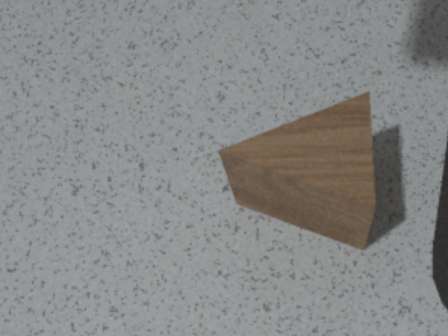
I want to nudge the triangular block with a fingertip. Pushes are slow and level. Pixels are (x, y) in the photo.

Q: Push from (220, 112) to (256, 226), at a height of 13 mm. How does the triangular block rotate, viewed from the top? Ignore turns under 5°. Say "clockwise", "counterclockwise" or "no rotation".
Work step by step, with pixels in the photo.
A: In the photo, it goes mostly down.
The center of mass is at (320, 178). Projected to the push's height, it's at (320, 187).
The push's line passes left of the center of mass.
Pushing down, left of the center of mass, turns it counterclockwise.
Answer: counterclockwise
